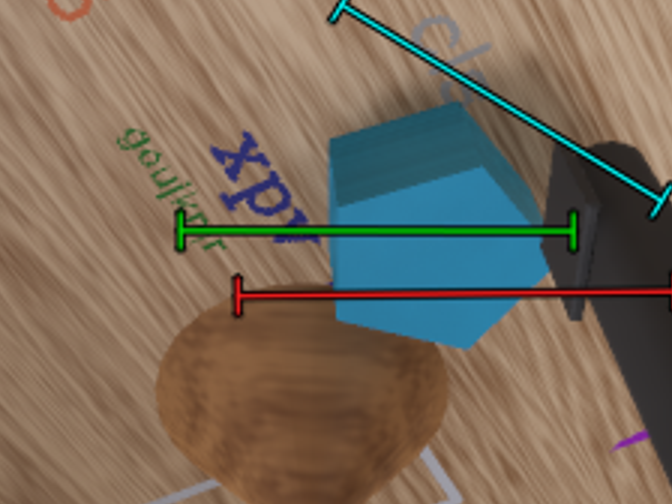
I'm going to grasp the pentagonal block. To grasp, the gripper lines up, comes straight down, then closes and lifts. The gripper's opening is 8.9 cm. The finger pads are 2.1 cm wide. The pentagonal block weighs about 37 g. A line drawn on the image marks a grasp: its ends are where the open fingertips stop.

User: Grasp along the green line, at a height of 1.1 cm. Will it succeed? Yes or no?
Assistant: Yes
